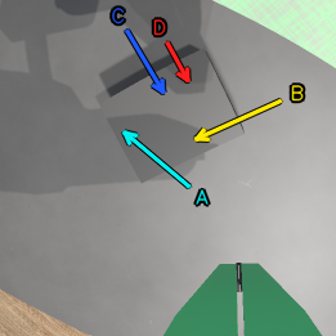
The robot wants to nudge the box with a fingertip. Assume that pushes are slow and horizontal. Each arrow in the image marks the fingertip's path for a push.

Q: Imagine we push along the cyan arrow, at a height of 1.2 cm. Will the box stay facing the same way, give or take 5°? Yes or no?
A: No
